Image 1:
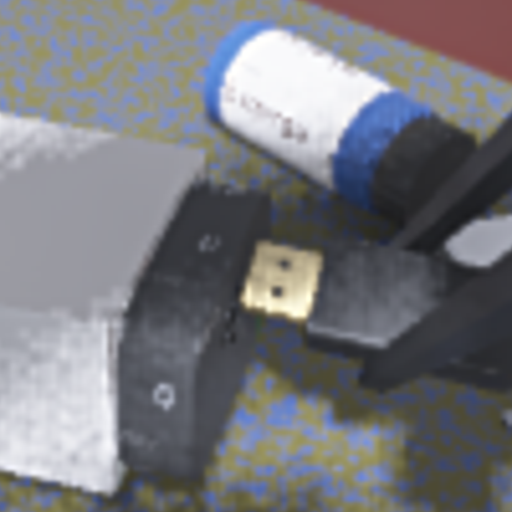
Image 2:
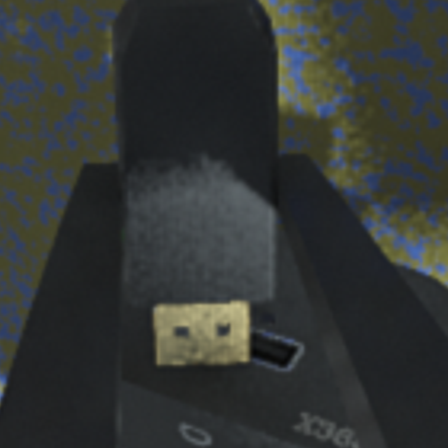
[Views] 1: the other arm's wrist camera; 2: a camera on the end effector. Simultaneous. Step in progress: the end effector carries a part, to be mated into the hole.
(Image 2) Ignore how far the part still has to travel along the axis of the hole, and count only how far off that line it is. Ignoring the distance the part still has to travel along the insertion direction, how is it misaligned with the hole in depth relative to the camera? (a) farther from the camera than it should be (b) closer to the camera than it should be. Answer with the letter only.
b
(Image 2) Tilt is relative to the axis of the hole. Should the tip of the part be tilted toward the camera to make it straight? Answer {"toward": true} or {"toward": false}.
{"toward": false}
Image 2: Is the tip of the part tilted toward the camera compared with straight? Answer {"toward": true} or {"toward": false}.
{"toward": true}
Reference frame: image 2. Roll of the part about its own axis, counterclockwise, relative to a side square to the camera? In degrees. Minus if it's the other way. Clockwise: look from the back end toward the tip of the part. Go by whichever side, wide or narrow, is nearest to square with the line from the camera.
3
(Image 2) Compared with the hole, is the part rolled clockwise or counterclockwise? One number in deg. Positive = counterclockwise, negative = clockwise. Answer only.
31
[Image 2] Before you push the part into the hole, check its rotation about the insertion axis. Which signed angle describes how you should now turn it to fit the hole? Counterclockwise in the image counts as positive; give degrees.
-31°
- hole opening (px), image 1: (232, 316)
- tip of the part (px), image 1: (250, 276)
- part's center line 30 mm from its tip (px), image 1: (418, 313)
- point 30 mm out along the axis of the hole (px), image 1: (400, 349)
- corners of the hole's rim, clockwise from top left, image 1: (242, 284), (241, 305), (222, 348), (223, 326)
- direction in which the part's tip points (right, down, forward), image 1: [-0.96, -0.23, 0.19]
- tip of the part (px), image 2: (201, 353)
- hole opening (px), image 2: (251, 343)
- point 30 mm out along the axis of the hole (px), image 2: (248, 160)
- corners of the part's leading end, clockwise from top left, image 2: (155, 344), (246, 340), (249, 363), (156, 367)
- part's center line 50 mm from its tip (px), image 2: (192, 14)
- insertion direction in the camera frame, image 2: [0.07, 0.85, 0.52]
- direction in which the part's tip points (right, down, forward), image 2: [0.06, 0.88, 0.48]
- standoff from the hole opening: 1.8 mm
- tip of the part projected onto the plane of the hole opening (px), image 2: (202, 363)
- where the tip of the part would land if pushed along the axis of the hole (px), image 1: (240, 274)
